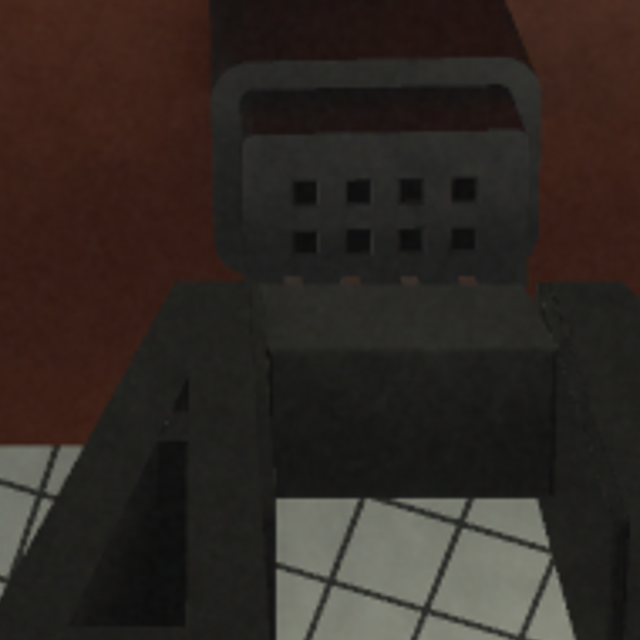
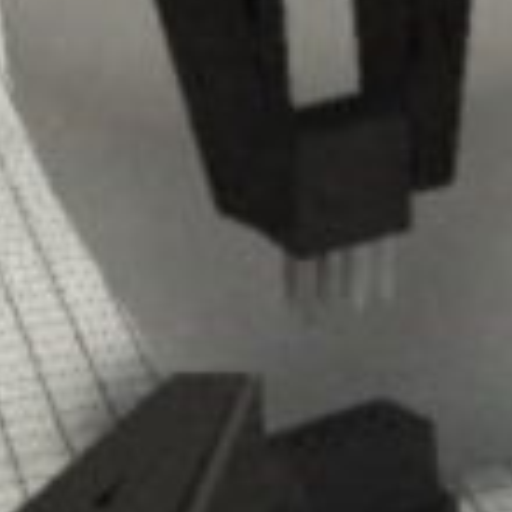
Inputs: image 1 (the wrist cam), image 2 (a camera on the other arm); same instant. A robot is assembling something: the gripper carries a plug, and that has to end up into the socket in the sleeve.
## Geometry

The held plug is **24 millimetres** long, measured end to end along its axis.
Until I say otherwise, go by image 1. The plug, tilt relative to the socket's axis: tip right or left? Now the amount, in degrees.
Left, 2°
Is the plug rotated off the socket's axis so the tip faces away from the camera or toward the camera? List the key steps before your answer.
Tip at (379, 313)
20 mm back along its center line: (405, 403)
If it were straight, that would be at (403, 454)
The difference has a component of 48.3 px toward the camera
At about 17.12 px/mm, that's 48.3 / 17.12 = 2.8 mm
Its tail end leans asin(2.8 / 20) = 8° that way, so its tip points away from the camera
So: Away
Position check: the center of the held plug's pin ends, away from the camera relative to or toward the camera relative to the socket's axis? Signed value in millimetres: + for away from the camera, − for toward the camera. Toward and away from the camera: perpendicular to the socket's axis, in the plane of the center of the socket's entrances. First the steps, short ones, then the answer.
Image 1: tip at (379, 313), socket at (385, 217)
Image 2: tip at (338, 305), socket at (343, 432)
Let g be the gap along the axis, d the offset away from image 1's camera, and s the offset to the right in image 1
s ≈ -1.5 mm
In image 1 it looks 5.7 mm out along the axis: 0.35 g + 0.94 d + 0.01 s = 5.7
In image 2 it looks 14.6 mm out along the axis: 0.93 g + 0.29 d - 0.24 s = 14.6
Solving: g = 15.2 mm, d = 0.4 mm
So: +0.4
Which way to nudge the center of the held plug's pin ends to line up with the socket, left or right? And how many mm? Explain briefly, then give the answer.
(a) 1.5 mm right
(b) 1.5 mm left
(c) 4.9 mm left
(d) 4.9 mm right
Tip at (379, 313), socket at (385, 217)
Gap along the axis ≈ 15.2 mm
Pushed straight in, it lands at (364, 226)
Its miss has a component of 22.4 px left
Scale that way ≈ 15.16 px/mm
Offset = 22.4 / 15.16 = 1.5 mm
So: a
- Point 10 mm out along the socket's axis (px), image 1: (396, 272)
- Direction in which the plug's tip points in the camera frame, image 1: [0.00, -0.16, 0.99]
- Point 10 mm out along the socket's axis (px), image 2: (335, 351)
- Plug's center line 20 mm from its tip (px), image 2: (336, 146)
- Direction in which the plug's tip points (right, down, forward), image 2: [-0.04, 0.91, 0.41]
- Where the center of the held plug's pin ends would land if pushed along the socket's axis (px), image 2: (350, 427)
